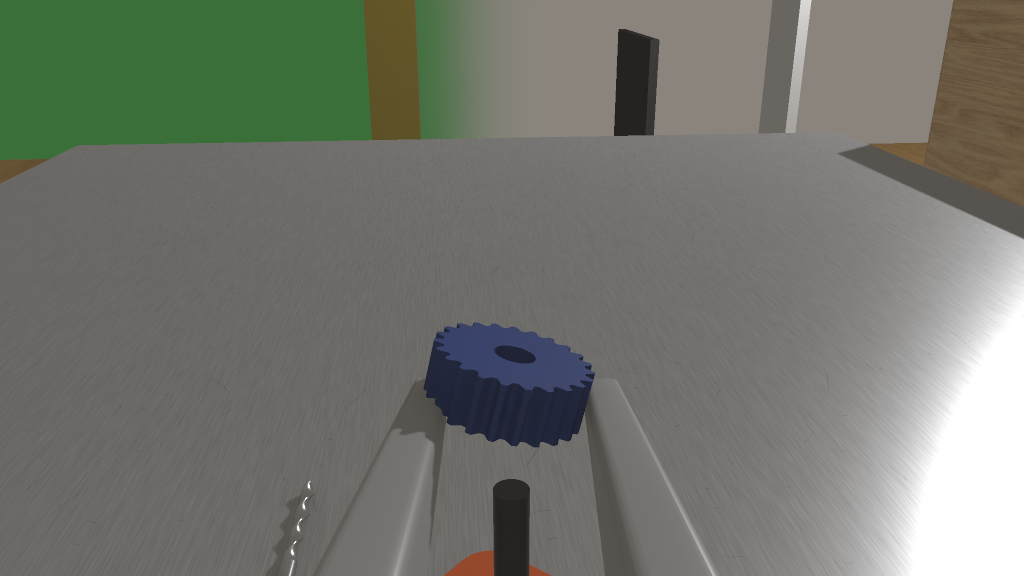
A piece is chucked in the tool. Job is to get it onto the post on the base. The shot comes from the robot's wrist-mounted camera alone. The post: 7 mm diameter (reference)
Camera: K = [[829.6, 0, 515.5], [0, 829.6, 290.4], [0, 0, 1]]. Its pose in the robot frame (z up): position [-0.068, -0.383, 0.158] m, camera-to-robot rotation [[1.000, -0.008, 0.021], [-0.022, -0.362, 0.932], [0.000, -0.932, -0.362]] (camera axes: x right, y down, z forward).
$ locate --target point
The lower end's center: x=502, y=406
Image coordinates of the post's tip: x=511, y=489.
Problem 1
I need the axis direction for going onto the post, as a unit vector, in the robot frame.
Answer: [0.00, 0.00, -1.00]

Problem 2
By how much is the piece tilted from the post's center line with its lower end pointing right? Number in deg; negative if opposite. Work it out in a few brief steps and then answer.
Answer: Lower end at x=502, y=406
10 mm back along its center line: x=514, y=357
If it were straight, that would be at x=502, y=357
The difference has a component of 12.3 px right
At about 5.45 px/mm, that's 12.3 / 5.45 = 2.3 mm
Its tail end leans asin(2.3 / 10) = 13° that way, so its lower end points left
Answer: -13

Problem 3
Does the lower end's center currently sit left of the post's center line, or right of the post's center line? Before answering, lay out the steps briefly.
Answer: Lower end at x=502, y=406, post at x=511, y=489
Gap along the axis ≈ 15.5 mm
Pushed straight on, it lands at x=502, y=476
Its miss has a component of 8.5 px left
Scale that way ≈ 5.22 px/mm
Offset = 8.5 / 5.22 = 1.6 mm
Answer: Left

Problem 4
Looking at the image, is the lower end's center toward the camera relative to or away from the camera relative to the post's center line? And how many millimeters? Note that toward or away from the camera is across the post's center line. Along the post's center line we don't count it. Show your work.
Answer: Lower end at x=502, y=406, post at x=511, y=489
Gap along the axis ≈ 15.5 mm
Pushed straight on, it lands at x=502, y=476
Its miss has a component of 13.1 px away from the camera
Scale that way ≈ 3.02 px/mm
Offset = 13.1 / 3.02 = 4.3 mm
Answer: 4.3 mm away

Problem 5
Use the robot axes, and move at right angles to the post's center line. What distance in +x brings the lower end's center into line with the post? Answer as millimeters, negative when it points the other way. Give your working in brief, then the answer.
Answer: Move right ≈ 1.6 mm, along [1.00, -0.01, 0.00]
Move away from the camera ≈ -4.3 mm, along [0.01, 1.00, 0.00]
x: 1.6 × 1.0 + -4.3 × 0.01 = 1.6 mm
Answer: 1.6

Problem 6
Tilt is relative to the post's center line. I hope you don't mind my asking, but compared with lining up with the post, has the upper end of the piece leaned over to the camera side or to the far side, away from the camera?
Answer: Far side

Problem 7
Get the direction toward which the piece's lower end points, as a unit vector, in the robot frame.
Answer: [-0.23, -0.07, -0.97]

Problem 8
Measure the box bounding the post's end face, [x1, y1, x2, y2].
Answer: [492, 478, 529, 500]

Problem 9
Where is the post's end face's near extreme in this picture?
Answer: x=511, y=500

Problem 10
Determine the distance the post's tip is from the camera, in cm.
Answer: 16.1 cm

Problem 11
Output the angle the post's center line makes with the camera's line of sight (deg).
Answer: 55

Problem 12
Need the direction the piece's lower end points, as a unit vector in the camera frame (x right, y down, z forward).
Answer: [-0.22, 0.93, 0.28]

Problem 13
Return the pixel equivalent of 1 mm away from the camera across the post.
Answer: 3.1
